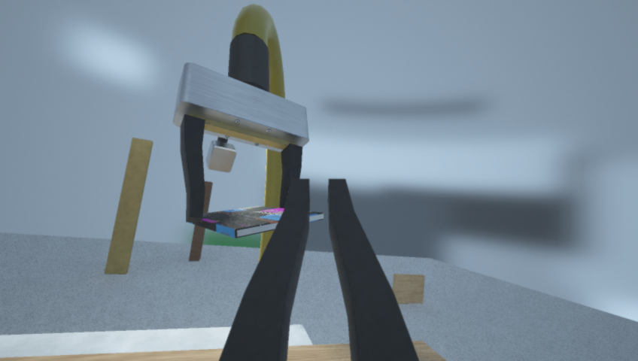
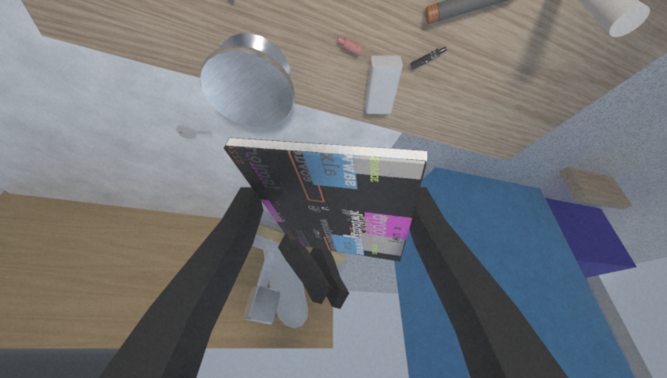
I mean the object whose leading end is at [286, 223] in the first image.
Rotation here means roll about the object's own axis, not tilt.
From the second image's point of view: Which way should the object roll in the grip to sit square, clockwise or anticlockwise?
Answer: anticlockwise
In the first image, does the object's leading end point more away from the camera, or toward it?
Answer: toward
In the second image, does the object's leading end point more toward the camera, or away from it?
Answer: away
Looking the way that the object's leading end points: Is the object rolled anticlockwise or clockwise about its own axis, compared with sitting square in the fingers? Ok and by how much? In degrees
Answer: clockwise, 12°
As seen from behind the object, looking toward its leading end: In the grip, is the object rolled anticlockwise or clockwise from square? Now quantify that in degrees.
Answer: clockwise, 12°
